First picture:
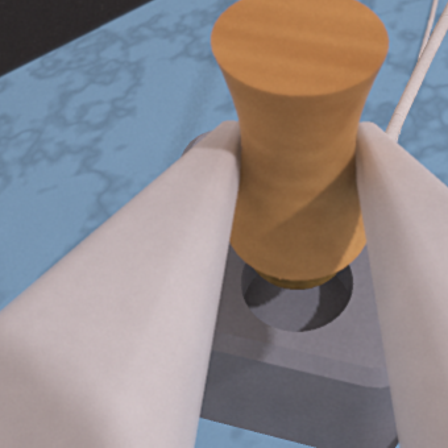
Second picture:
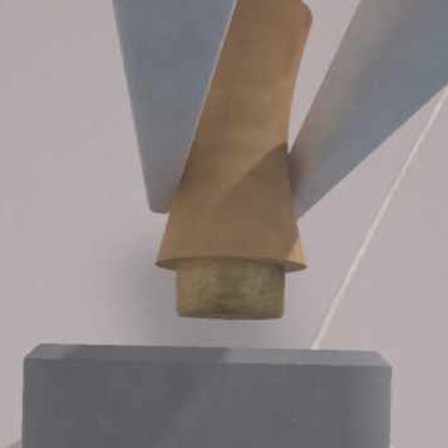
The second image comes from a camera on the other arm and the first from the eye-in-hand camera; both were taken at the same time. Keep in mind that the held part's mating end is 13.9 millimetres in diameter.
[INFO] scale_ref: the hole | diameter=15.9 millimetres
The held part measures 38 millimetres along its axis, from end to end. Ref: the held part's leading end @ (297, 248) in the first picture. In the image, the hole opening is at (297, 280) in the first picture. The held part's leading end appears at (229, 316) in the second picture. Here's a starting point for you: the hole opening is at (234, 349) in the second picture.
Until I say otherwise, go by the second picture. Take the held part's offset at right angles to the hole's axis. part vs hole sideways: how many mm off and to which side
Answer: 0.6 mm, left
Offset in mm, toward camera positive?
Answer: -2.2 mm
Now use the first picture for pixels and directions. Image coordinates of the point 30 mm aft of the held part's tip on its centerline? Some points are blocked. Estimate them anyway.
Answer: (299, 90)
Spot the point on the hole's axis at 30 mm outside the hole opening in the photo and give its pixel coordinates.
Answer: (299, 130)
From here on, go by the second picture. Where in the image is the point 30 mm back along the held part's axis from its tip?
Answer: (234, 83)
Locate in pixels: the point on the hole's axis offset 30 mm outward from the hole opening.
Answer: (239, 110)
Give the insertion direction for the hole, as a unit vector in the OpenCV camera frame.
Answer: [-0.02, 1.00, 0.00]
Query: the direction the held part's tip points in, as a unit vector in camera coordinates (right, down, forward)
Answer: [-0.02, 1.00, 0.00]
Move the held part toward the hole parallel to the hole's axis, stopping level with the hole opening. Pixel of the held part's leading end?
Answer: (229, 349)
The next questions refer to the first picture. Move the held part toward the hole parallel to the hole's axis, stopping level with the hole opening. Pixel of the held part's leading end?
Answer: (296, 266)
